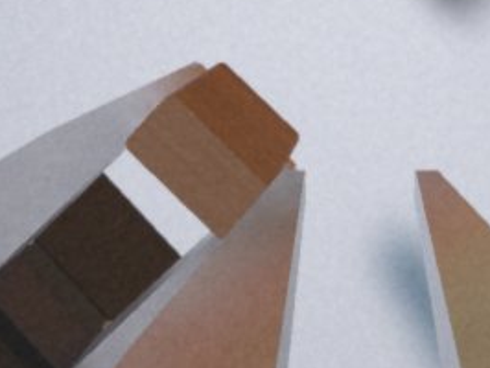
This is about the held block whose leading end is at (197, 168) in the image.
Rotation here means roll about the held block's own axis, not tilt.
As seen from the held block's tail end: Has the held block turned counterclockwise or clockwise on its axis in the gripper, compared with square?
clockwise
